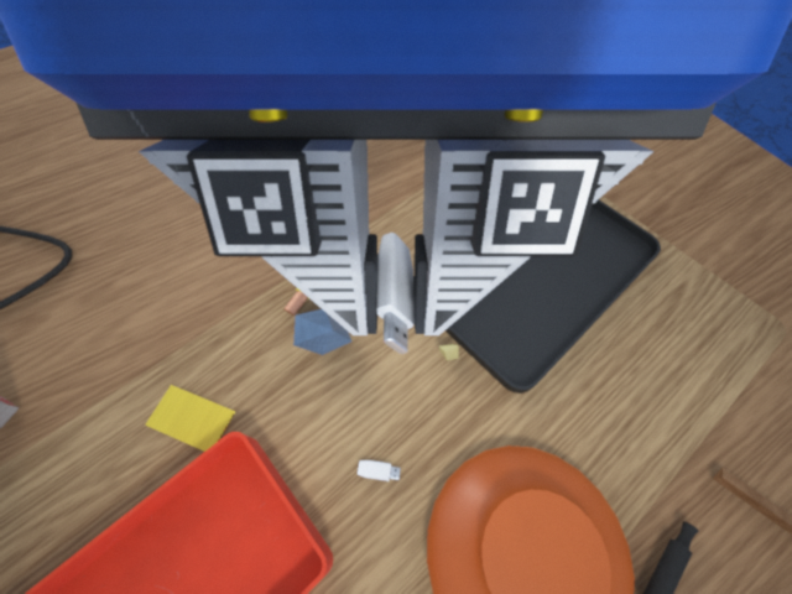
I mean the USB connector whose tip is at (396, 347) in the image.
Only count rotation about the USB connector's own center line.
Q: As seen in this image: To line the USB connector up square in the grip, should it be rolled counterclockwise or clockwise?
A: Clockwise

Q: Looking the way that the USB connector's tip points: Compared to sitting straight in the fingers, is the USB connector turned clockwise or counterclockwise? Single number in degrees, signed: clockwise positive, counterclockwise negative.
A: +30
